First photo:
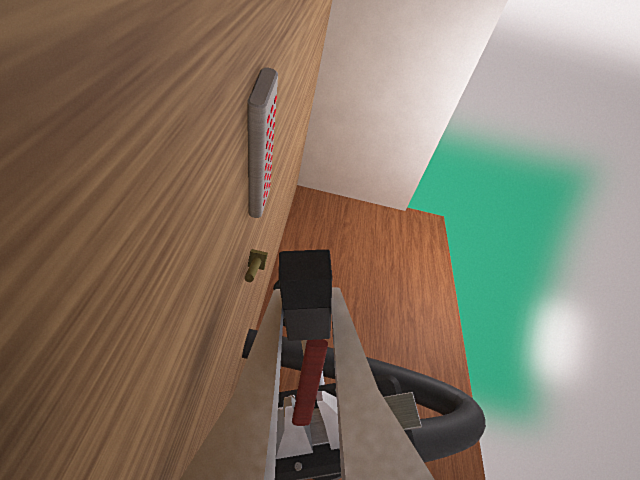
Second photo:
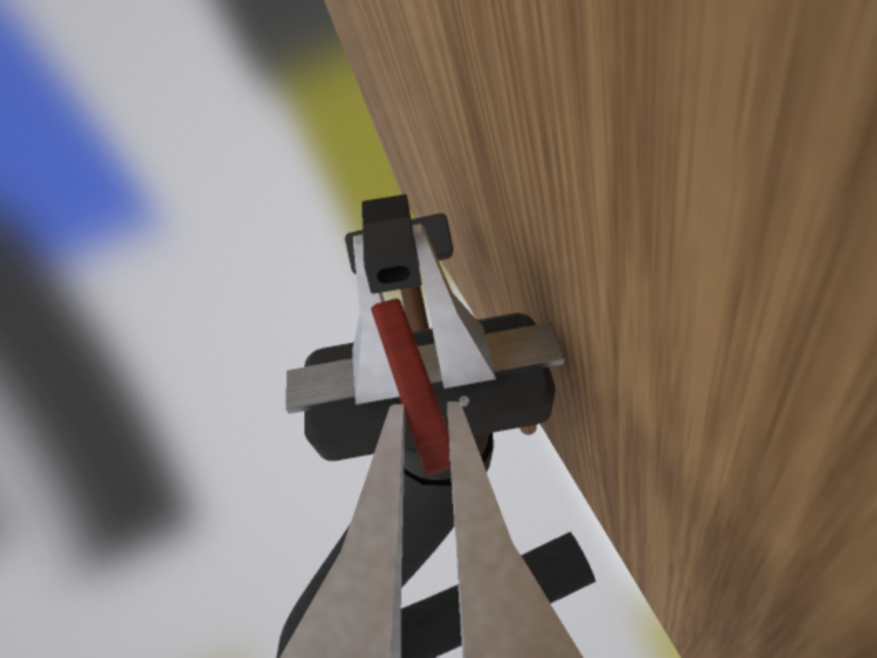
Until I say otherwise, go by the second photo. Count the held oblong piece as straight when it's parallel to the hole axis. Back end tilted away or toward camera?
away
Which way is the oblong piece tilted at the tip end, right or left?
Left
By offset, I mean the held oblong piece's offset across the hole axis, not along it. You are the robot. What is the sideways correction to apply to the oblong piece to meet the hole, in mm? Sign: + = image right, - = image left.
+3.2 mm
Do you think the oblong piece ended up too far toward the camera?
No
